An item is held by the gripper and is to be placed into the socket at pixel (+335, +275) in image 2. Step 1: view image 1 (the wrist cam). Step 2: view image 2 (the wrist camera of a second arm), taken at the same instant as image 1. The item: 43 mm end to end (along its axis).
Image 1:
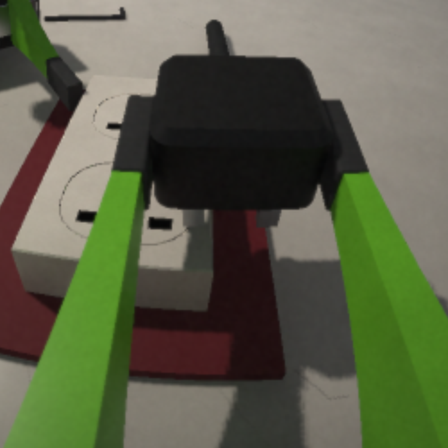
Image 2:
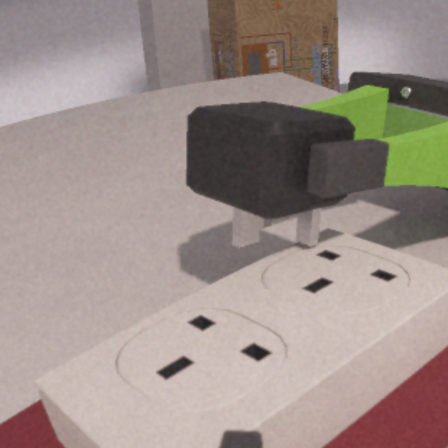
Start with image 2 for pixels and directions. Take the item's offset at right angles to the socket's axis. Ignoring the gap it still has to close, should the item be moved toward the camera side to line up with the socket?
Yes
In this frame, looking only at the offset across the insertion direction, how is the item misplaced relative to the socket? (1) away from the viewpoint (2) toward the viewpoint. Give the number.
1
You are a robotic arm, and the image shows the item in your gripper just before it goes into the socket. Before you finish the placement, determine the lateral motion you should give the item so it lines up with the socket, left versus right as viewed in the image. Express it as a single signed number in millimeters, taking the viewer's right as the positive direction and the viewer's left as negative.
+22.0 mm
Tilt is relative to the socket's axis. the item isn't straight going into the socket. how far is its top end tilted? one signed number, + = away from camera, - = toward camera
+3°
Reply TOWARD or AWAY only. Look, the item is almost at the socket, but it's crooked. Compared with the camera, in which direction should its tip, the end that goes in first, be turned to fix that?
AWAY
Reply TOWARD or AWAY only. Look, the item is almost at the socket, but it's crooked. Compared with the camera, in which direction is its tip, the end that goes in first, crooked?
TOWARD
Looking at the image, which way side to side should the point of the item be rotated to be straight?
Right
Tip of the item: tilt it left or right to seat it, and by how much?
Right by 8°
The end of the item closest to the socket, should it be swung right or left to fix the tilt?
It should be swung right.
